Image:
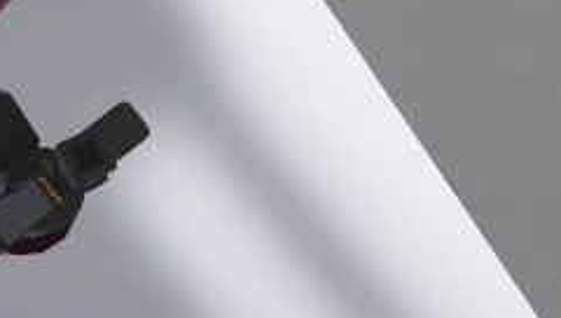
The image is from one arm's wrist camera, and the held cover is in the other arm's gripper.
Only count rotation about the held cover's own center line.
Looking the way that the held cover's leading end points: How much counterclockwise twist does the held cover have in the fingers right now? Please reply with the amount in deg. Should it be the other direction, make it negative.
13
